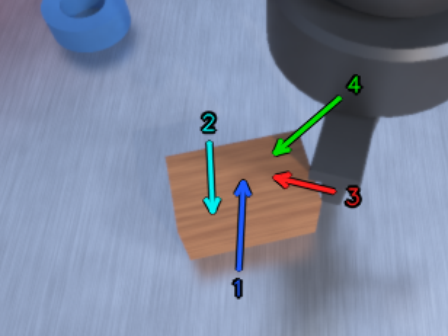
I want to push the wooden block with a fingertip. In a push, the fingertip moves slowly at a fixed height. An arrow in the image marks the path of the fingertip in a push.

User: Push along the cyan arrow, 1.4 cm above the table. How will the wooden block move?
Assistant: It slides, and turns counterclockwise by about 45° (seen from above).
